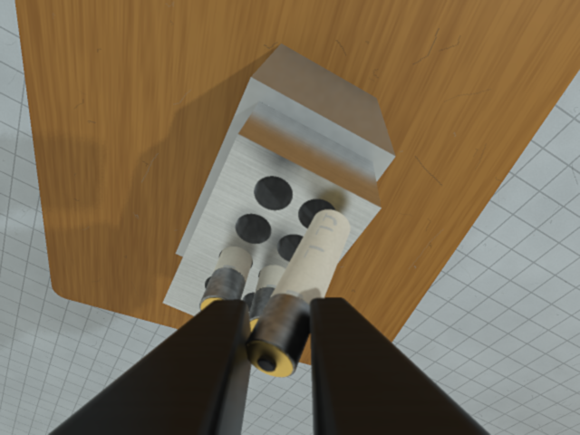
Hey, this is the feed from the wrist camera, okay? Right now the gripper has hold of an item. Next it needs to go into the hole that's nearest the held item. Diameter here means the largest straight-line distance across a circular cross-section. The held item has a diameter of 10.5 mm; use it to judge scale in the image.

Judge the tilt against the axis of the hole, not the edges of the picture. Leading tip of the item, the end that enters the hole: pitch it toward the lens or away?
Away
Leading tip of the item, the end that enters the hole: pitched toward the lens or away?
Toward the lens
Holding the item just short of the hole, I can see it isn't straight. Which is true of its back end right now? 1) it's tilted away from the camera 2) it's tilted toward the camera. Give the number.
1
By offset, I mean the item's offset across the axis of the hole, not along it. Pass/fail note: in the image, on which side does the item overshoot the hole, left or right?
Right
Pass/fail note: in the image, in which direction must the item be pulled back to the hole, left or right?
Left
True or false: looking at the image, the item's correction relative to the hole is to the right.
False
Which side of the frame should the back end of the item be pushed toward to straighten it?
Right
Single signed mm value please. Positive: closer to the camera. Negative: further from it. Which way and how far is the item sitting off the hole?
1.0
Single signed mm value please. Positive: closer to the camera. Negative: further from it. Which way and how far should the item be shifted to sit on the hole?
-1.0
